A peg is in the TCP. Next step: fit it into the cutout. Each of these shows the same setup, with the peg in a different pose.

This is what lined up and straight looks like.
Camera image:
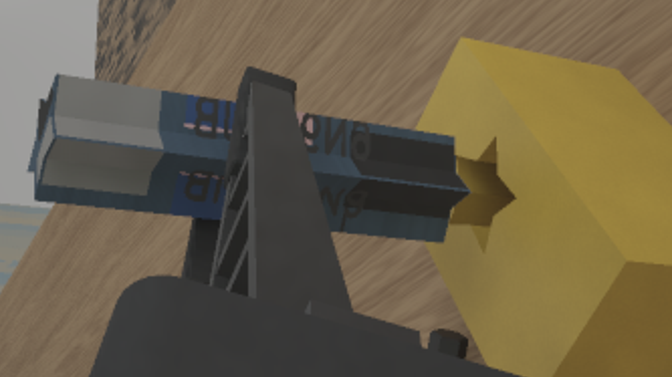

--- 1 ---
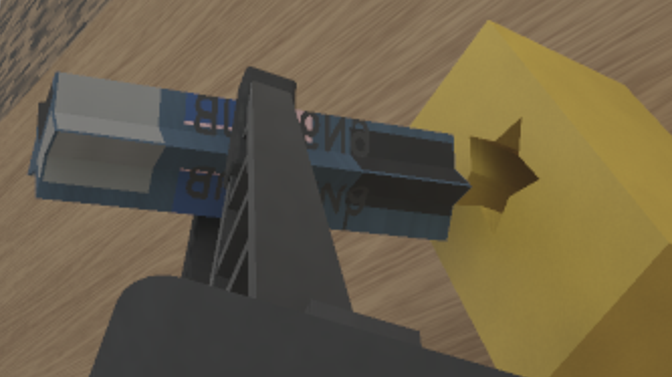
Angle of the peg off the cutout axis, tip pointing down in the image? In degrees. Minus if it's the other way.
-10
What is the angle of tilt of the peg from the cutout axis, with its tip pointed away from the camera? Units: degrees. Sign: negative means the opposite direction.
-5
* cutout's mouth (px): [494, 173]
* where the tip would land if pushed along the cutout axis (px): [464, 195]

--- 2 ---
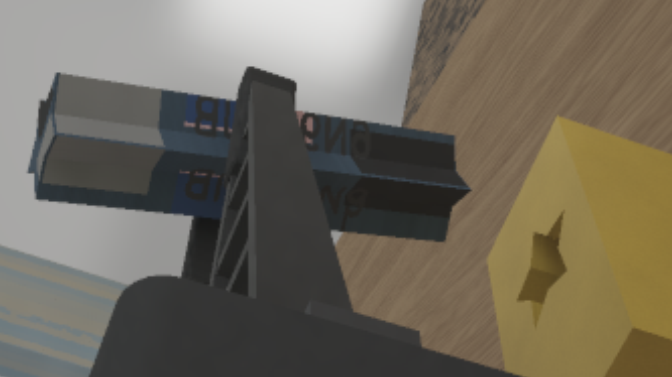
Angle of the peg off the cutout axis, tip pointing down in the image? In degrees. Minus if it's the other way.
-9
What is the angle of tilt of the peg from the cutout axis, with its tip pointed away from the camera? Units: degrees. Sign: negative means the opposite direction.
+19
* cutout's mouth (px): [542, 268]
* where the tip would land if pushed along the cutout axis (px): [551, 223]

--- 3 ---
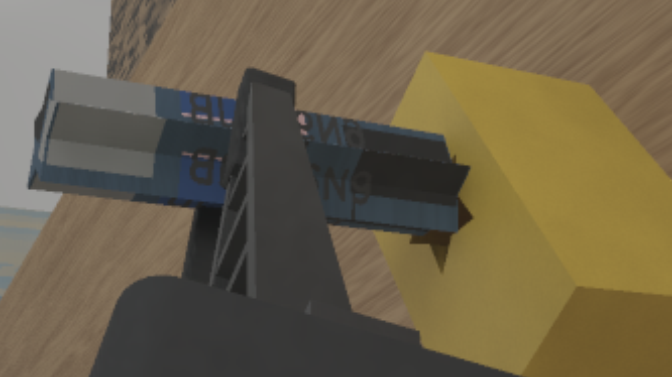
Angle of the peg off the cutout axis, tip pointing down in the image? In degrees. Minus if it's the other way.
0
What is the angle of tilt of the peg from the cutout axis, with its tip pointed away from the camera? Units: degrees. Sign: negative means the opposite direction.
0
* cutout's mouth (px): [439, 212]
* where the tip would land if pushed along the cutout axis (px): [443, 189]

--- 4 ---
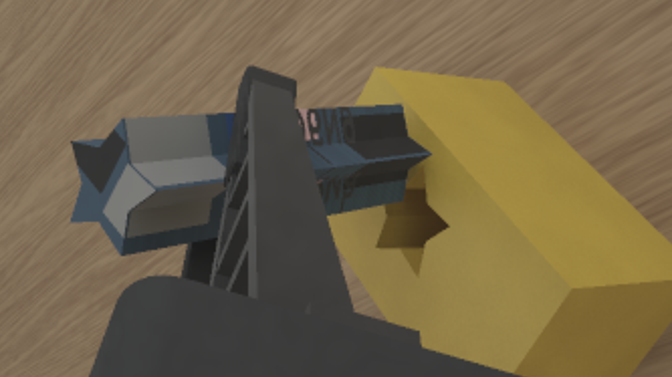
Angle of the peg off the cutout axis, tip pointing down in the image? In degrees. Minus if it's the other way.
-6
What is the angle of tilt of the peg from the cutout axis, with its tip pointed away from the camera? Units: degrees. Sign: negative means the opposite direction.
+14
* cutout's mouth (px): [408, 219]
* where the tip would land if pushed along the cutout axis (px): [402, 152]

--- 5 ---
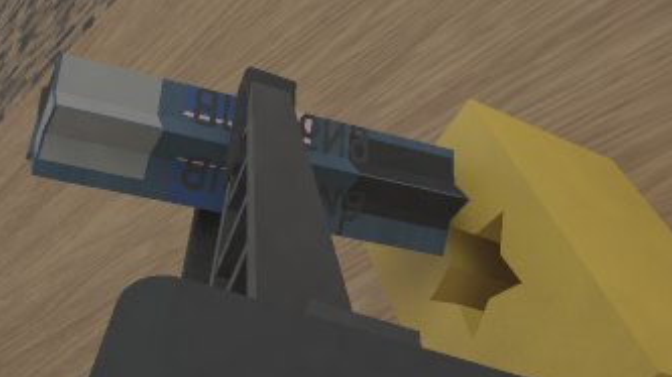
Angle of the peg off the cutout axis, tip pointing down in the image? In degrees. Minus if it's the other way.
-6
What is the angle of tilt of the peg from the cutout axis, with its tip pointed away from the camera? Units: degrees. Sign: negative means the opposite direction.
-9
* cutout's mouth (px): [474, 270]
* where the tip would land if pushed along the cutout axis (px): [447, 206]

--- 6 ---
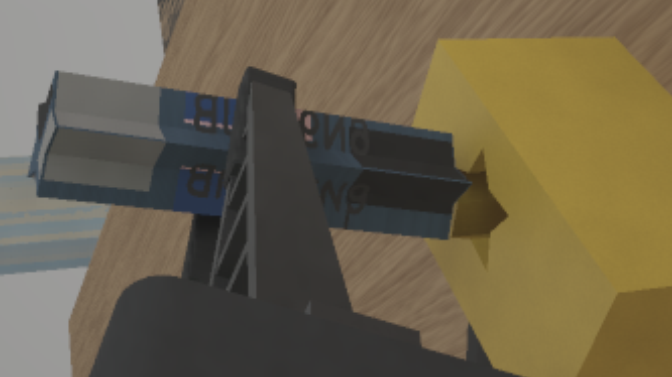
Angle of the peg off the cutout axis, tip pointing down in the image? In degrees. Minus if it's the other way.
+10
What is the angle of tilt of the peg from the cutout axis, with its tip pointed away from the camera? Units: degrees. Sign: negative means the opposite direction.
+6
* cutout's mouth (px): [474, 207]
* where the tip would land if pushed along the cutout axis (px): [461, 185]

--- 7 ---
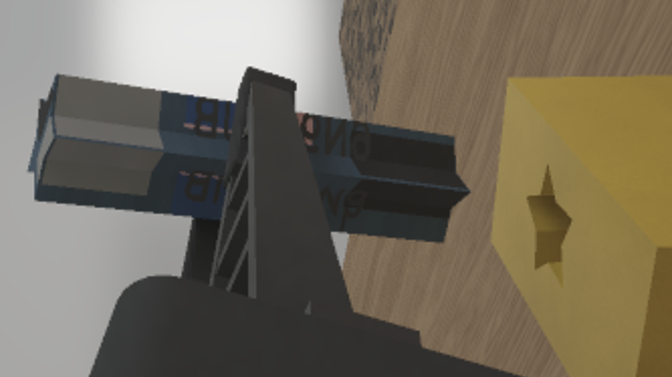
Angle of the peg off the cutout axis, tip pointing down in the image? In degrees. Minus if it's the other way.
+7
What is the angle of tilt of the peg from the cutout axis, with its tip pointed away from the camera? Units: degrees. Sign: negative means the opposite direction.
+18
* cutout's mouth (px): [548, 227]
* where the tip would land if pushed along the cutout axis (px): [532, 185]
